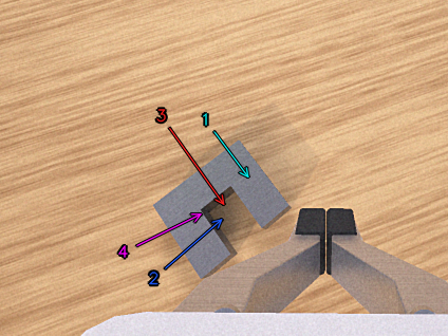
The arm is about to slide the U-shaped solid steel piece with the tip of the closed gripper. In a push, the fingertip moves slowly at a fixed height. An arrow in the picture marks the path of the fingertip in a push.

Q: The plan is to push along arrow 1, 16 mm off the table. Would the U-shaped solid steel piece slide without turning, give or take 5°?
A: No.
